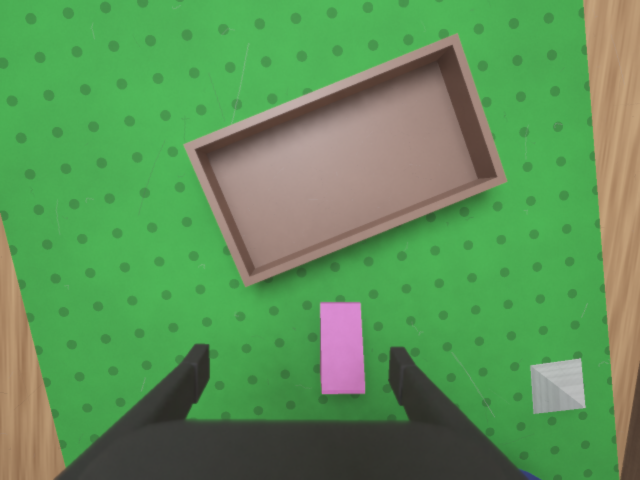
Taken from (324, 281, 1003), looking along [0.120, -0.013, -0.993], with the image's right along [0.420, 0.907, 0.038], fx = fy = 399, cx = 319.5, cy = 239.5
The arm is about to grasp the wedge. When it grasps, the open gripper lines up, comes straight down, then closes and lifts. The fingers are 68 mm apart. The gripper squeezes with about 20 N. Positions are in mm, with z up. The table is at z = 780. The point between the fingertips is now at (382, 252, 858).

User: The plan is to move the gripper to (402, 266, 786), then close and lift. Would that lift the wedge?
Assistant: Yes

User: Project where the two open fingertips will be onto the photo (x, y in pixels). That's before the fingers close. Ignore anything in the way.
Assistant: (278, 329) and (397, 331)

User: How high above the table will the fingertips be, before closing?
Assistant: 6 mm

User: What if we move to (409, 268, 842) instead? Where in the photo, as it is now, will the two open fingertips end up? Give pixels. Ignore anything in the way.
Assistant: (282, 385) and (440, 387)

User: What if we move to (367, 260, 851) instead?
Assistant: (215, 315) and (388, 318)

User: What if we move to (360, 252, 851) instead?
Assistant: (188, 305) and (363, 309)

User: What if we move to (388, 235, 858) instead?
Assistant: (177, 393) and (355, 395)

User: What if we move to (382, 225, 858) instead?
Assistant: (145, 391) and (325, 393)

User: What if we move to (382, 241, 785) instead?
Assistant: (223, 315) and (344, 317)

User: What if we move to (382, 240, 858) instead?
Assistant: (181, 375) and (360, 377)
